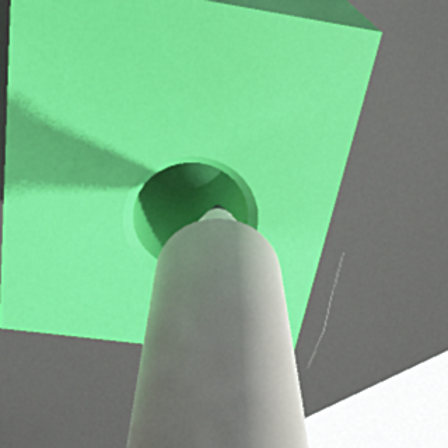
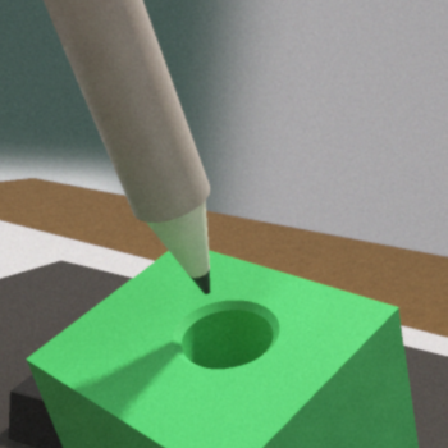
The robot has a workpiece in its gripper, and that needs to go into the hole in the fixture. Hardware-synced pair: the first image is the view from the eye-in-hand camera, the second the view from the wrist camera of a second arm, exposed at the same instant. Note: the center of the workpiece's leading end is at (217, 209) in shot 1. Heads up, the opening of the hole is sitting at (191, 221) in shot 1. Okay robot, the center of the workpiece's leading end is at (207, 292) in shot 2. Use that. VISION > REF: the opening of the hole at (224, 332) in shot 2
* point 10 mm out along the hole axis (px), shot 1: (193, 247)
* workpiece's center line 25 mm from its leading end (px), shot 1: (217, 274)
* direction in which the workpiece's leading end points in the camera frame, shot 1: [0.00, -0.51, 0.86]
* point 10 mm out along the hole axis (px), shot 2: (215, 296)
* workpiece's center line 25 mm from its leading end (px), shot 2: (172, 203)
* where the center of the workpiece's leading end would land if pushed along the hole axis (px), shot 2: (213, 316)
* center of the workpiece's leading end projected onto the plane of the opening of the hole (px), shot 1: (215, 192)
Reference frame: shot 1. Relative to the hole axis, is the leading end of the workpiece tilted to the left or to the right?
right
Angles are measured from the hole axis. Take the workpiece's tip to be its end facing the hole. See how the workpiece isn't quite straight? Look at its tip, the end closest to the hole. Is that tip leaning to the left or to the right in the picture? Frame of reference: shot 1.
Right
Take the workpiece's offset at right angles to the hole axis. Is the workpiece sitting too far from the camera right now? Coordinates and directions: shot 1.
No
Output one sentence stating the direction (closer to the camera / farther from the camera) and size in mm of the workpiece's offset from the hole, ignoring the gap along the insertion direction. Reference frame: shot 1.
The workpiece is 5 mm closer to the camera.
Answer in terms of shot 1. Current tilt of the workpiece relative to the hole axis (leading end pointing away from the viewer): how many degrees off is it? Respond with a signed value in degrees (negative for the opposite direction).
3.5
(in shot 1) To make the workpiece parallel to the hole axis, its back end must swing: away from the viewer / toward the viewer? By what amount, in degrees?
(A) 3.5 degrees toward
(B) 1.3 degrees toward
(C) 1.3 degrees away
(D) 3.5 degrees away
D
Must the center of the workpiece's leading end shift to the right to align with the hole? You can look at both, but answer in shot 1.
no
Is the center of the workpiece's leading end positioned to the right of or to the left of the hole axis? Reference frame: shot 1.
right
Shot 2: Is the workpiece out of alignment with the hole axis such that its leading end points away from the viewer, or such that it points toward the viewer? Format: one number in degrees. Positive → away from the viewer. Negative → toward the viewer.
1.2
